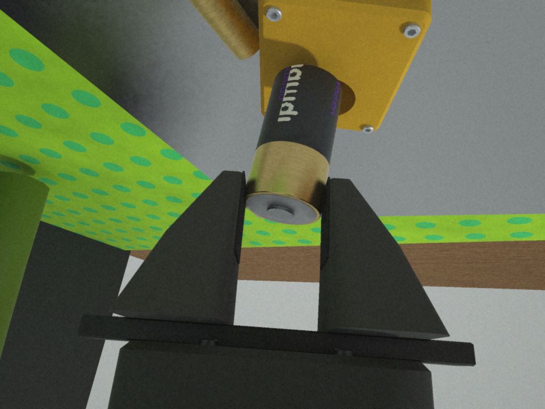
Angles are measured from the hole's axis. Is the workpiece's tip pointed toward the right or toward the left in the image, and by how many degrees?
Toward the right, 4°

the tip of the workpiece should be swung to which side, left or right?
left

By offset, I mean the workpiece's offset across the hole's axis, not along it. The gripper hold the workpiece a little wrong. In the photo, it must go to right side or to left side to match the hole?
Right side

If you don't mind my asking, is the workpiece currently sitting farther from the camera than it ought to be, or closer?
closer

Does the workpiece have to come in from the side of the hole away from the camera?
No

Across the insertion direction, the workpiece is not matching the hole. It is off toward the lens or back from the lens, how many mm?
Toward the lens, 15 mm.
